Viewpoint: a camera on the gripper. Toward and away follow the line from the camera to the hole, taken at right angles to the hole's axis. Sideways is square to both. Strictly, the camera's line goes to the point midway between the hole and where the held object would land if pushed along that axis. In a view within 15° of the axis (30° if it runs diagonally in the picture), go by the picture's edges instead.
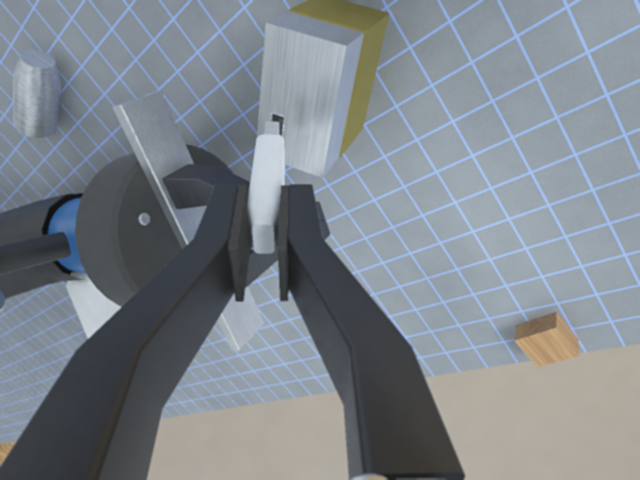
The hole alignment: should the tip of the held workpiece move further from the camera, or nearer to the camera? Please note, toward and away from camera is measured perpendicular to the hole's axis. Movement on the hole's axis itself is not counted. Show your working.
Tip at [272, 137], hole at [276, 130]
Gap along the axis ≈ 12.2 mm
Pushed straight in, it lands at [287, 124]
Its miss has a component of 12.6 px nearer to the camera
Scale that way ≈ 2.27 px/mm
Offset = 12.6 / 2.27 = 5.6 mm
Answer: Further
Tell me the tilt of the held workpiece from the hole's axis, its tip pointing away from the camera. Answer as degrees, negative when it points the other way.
15
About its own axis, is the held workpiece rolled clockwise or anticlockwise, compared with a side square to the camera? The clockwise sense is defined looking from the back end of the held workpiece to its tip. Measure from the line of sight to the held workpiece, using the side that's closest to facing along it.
Anticlockwise
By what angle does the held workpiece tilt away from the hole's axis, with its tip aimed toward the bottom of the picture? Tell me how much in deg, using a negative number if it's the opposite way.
-19
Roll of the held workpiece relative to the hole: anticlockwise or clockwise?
Anticlockwise
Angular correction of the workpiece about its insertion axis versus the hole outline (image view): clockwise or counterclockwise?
clockwise
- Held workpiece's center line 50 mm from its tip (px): [264, 230]
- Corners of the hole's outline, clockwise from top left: [272, 112], [284, 116], [280, 147], [269, 143]
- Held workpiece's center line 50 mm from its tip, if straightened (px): [188, 213]
